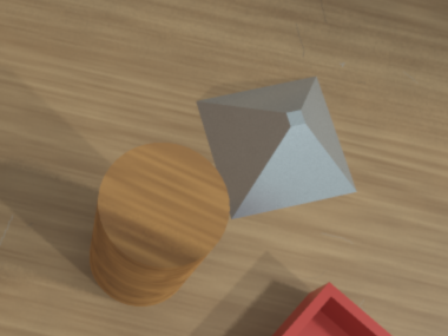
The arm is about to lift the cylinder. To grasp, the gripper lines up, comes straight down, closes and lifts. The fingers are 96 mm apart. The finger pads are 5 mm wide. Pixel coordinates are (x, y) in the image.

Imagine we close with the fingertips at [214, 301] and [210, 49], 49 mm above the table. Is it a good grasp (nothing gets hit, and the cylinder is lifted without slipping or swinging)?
No.
